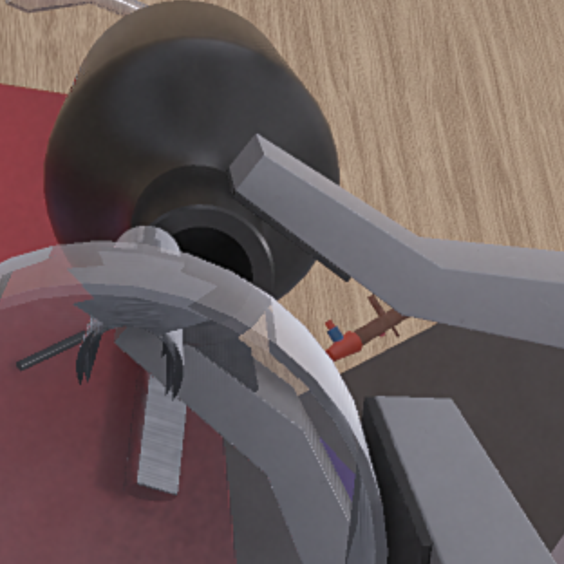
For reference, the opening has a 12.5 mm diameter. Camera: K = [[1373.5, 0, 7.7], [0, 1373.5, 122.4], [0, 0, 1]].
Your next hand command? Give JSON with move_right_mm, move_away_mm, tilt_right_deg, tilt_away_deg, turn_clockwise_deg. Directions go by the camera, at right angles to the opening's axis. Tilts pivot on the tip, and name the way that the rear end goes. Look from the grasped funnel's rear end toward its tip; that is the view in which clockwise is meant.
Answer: {"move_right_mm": 6.4, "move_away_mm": 3.3, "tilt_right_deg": 2, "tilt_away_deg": -2, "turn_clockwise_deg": 0}
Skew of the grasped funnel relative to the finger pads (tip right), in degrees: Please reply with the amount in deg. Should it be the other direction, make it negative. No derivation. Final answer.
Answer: 6
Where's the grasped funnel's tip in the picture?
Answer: (146, 258)
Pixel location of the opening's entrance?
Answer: (200, 276)
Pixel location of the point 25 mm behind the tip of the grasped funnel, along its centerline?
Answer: (135, 332)
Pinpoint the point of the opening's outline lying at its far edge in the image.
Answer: (202, 326)
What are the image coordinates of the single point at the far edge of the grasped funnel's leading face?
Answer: (148, 291)
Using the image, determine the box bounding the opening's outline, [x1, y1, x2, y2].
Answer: [149, 226, 252, 326]
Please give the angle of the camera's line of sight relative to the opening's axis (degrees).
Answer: 16 degrees
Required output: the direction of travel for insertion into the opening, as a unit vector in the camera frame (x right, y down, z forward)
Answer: [0.11, -0.16, 0.98]
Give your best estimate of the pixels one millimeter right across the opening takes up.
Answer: 8.3
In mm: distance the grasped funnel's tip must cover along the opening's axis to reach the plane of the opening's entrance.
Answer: 3.0 mm
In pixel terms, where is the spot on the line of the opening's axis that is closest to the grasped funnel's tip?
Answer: (201, 283)
